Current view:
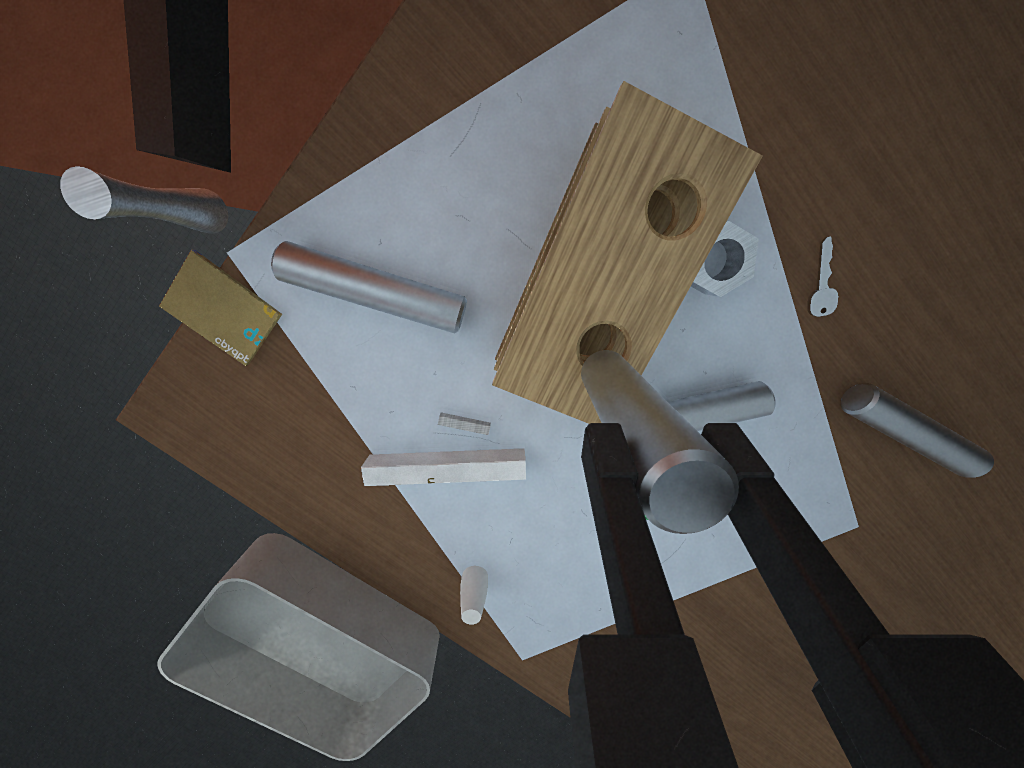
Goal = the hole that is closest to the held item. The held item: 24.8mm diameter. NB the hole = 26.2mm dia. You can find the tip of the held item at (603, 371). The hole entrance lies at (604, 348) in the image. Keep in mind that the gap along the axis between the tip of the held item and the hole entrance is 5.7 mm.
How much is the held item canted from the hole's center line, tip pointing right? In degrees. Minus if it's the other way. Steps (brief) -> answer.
Tip at (603, 371)
50 mm back along its center line: (626, 404)
If it were straight, that would be at (632, 406)
The difference has a component of 6.1 px left
At about 2.41 px/mm, that's 6.1 / 2.41 = 2.5 mm
Its tail end leans asin(2.5 / 50) = 3° that way, so its tip points right
=> 3
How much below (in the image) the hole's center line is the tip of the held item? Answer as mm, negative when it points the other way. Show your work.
Tip at (603, 371), hole at (604, 348)
Gap along the axis ≈ 5.7 mm
Pushed straight in, it lands at (601, 368)
Its miss has a component of 20.5 px down in the image
Scale that way ≈ 1.79 px/mm
Offset = 20.5 / 1.79 = 11.5 mm
=> 11.5
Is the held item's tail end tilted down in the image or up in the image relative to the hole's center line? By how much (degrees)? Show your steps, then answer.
Tip at (603, 371)
50 mm back along its center line: (626, 404)
If it were straight, that would be at (632, 406)
The difference has a component of 1.5 px up in the image
At about 2.27 px/mm, that's 1.5 / 2.27 = 0.7 mm
Its tail end leans asin(0.7 / 50) = 1° that way, so its tip points down in the image
=> up, 1 degree
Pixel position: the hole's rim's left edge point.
(579, 348)
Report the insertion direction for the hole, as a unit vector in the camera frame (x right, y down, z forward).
[-0.01, -0.31, 0.95]
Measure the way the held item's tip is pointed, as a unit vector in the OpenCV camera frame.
[0.04, -0.30, 0.95]
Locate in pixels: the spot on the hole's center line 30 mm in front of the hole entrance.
(619, 363)
